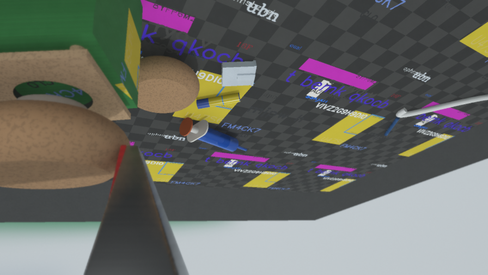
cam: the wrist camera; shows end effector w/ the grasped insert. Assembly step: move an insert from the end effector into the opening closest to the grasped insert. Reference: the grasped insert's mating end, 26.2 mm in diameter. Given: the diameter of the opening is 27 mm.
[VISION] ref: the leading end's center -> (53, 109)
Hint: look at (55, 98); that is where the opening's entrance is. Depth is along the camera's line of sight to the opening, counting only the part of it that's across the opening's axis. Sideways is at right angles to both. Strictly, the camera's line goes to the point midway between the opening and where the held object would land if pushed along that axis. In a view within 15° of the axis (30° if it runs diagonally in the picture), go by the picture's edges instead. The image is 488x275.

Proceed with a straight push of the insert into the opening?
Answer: Yes. It's lined up and straight, so slide it straight in.
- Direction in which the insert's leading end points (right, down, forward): [-0.11, -0.94, 0.33]
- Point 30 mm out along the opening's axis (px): (46, 171)
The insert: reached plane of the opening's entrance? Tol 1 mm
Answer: No
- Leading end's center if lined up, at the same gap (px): (54, 109)
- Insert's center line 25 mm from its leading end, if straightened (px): (45, 171)
